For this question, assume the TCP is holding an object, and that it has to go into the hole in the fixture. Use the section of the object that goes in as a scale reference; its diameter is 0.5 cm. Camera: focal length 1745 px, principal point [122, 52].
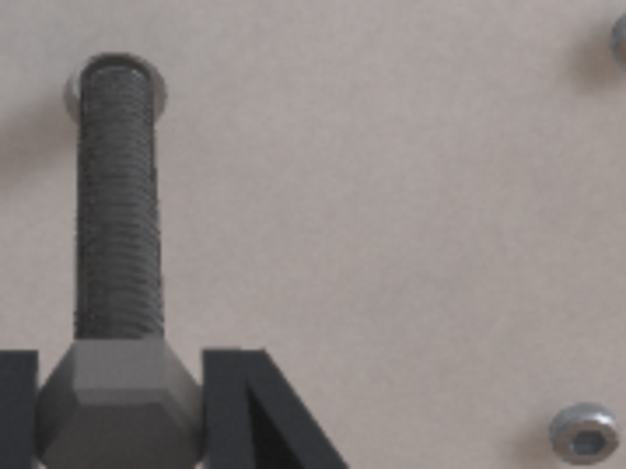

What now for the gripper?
It's lined up and straight, so slide it straight in.
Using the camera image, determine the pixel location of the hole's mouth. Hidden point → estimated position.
[115, 96]
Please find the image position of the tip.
[115, 96]
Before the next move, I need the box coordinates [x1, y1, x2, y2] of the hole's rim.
[75, 62, 155, 129]
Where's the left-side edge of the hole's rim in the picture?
[75, 96]
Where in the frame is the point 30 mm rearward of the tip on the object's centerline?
[120, 405]
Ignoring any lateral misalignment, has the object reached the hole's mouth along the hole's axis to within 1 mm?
yes
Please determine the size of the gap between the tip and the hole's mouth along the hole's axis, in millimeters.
0.2 mm
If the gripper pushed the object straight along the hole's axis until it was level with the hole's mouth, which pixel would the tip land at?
[115, 95]
